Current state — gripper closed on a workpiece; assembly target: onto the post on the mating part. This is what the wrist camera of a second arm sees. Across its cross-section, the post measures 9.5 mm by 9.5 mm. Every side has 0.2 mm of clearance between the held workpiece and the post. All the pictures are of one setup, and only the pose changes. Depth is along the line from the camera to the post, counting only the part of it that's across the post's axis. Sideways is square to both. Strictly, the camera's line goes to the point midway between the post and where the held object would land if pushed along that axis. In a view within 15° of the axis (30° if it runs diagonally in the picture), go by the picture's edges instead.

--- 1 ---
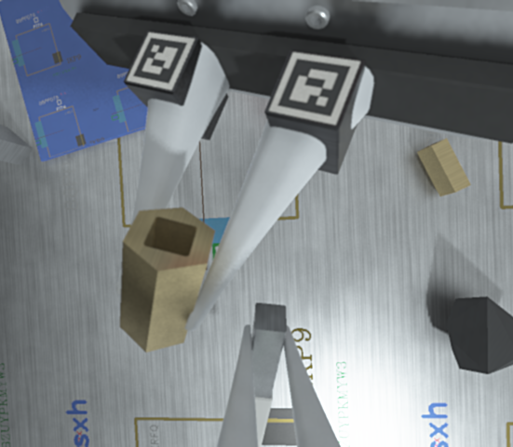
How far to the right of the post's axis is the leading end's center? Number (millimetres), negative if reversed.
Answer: -33
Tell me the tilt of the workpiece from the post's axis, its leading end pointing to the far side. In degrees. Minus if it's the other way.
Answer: +1.8

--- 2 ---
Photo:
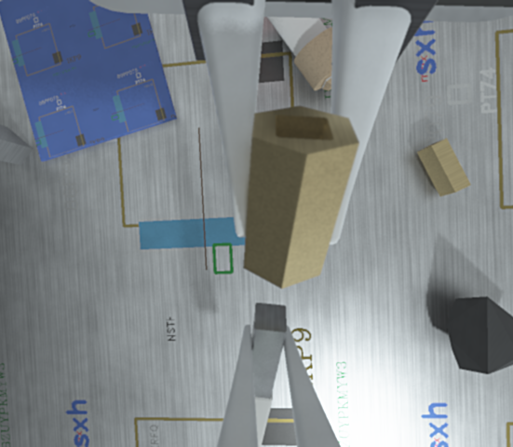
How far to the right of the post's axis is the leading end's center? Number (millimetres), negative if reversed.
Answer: 0
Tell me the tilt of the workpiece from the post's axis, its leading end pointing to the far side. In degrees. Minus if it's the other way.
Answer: 0.0

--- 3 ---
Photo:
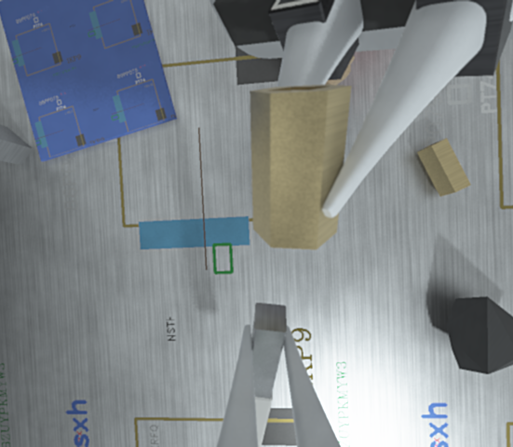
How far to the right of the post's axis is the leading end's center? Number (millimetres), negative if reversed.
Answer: +2
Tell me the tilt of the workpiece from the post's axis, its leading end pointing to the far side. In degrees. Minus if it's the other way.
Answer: -13.3

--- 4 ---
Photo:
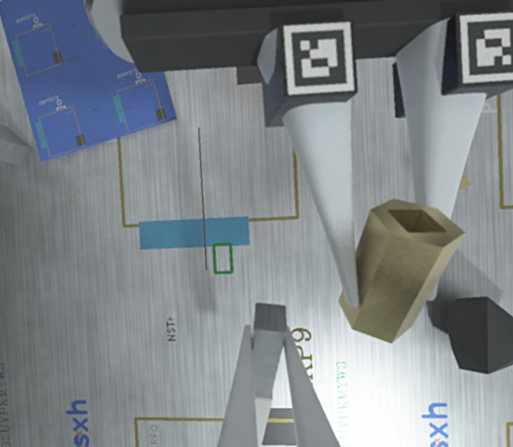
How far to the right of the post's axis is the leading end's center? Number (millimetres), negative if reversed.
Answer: +27
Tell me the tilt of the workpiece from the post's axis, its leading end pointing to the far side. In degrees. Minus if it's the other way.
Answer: -6.1

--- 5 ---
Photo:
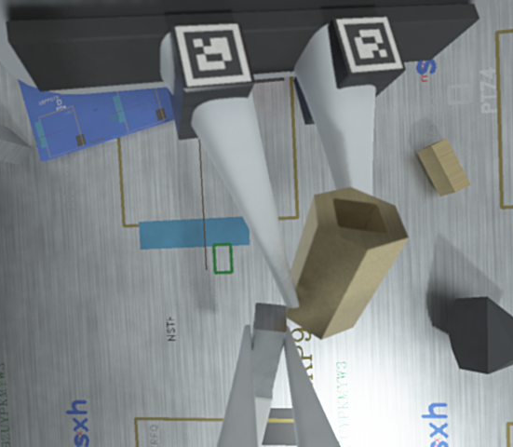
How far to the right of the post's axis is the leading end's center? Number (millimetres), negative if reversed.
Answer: +12
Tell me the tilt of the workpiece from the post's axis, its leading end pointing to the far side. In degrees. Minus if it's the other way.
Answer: +0.2
